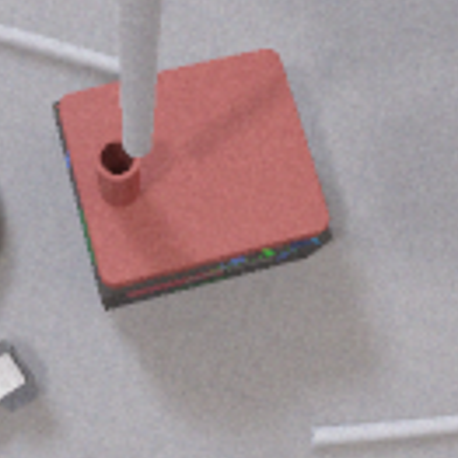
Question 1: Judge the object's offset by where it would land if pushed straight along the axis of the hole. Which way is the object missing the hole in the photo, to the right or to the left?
It's missing it to the right.

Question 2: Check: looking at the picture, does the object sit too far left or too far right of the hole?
Too far right

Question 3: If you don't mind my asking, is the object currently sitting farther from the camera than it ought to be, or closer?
closer

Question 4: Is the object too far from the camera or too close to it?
Too close to the camera, by 2.4 mm.

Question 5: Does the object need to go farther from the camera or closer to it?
Farther from the camera, by 2.4 mm.
